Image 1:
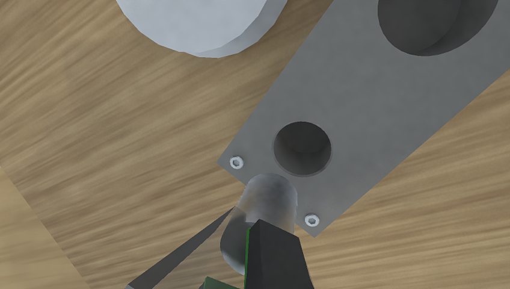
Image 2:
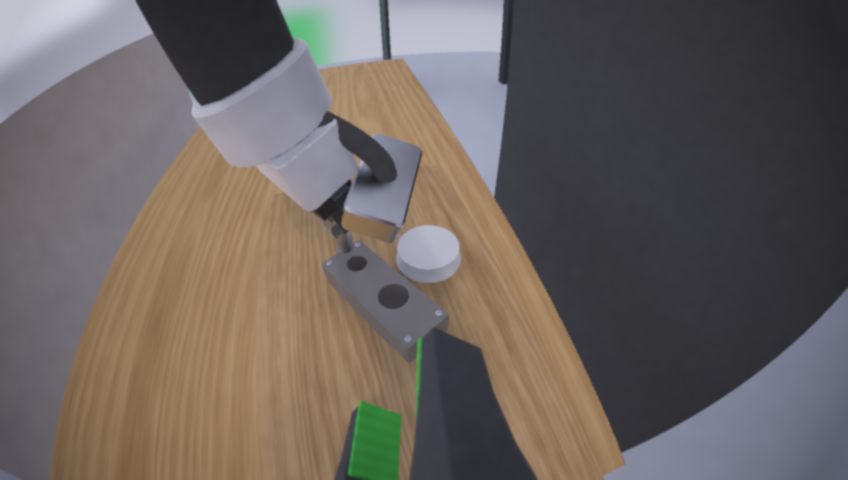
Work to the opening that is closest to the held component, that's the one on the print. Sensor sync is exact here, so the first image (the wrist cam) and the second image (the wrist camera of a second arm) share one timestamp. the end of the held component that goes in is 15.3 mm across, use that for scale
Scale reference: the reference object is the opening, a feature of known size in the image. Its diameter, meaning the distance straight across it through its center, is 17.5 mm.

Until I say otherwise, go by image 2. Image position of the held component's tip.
(346, 246)
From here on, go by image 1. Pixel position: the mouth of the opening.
(301, 149)
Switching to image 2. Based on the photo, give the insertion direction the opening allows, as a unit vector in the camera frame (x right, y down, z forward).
[0.02, 0.71, 0.71]
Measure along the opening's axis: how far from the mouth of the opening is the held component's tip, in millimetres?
10.9 mm
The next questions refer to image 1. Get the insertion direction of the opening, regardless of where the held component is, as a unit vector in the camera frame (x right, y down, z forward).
[0.24, -0.34, 0.91]
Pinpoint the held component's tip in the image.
(271, 195)
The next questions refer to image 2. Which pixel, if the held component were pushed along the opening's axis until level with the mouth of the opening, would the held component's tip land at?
(348, 255)
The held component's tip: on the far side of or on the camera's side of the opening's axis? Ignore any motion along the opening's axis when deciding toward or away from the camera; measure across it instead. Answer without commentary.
far side
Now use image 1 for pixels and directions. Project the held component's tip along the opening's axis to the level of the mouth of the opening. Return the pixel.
(277, 178)
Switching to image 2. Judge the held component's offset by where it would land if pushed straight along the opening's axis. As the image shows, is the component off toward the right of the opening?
No
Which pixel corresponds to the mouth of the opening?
(356, 263)
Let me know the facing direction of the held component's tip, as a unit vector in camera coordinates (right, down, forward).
[0.05, 0.69, 0.72]
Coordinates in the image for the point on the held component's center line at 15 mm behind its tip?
(342, 234)
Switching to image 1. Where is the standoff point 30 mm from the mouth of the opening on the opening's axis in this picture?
(289, 203)
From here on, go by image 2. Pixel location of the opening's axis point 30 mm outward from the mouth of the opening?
(350, 237)
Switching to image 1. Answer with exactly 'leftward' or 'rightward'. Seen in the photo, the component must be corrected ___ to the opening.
rightward
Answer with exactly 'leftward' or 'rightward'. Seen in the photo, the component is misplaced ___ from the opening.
leftward
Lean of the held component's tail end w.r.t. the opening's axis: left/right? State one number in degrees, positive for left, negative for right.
-1.8
